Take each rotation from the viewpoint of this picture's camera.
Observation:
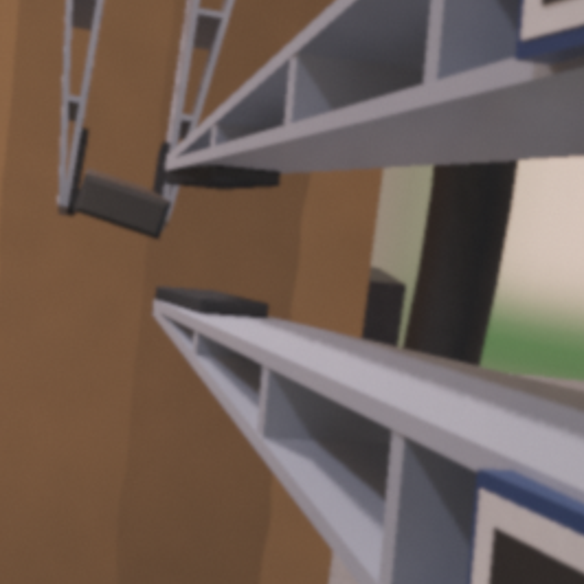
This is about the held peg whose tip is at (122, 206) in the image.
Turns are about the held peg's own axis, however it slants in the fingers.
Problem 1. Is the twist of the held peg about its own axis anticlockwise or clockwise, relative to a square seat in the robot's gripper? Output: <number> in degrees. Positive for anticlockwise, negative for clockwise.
-9
